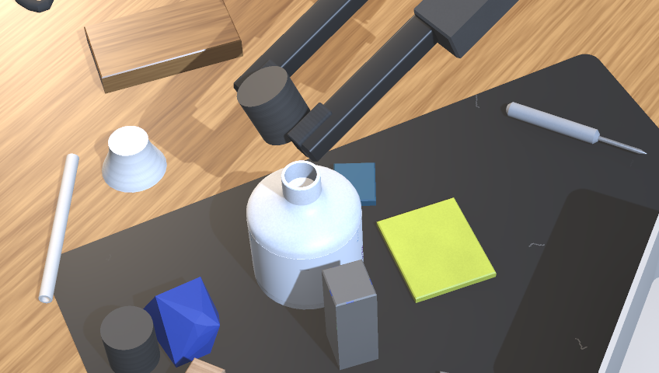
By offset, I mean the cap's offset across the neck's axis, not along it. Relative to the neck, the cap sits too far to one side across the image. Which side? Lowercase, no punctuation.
left
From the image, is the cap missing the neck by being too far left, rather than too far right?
Yes
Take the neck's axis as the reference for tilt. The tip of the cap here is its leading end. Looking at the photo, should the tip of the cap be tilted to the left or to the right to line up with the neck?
To the left.
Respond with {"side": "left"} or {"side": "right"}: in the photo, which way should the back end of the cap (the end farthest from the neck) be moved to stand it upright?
{"side": "right"}
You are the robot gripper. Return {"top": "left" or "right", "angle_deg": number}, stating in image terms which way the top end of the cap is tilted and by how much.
{"top": "left", "angle_deg": 22.1}
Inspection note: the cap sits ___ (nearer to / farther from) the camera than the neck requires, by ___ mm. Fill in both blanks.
Farther from, 1.0 mm
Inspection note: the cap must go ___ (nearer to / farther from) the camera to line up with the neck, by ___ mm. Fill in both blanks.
Nearer to, 1.0 mm
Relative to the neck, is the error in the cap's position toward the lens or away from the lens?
Away from the lens
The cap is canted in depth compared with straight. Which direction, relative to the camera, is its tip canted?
Toward the camera
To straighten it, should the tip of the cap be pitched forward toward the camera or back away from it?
The tip should be pitched back away from the camera.
